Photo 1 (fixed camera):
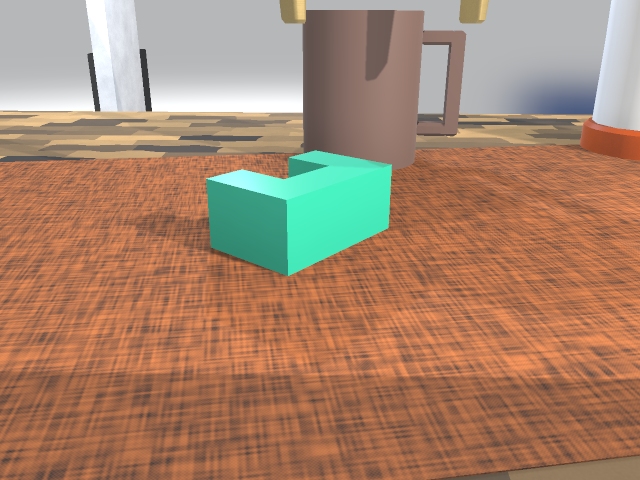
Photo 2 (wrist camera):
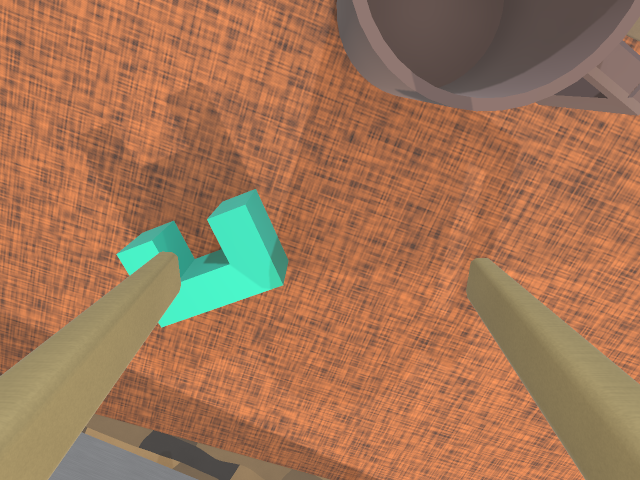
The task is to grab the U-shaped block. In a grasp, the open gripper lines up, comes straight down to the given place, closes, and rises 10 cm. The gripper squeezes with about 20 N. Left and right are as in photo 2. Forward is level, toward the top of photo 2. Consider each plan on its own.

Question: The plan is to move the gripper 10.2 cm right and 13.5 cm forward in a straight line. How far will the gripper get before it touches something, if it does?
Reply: About 9.6 cm

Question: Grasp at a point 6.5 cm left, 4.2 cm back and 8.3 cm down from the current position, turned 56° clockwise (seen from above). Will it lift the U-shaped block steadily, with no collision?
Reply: Yes

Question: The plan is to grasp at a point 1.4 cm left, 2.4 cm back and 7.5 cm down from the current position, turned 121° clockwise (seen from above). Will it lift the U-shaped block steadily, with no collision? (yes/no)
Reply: no
